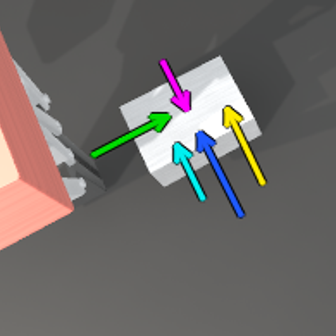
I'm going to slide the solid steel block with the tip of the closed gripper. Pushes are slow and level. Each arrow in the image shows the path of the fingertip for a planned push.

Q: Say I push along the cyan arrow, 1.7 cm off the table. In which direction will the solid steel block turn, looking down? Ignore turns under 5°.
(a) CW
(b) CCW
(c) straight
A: a
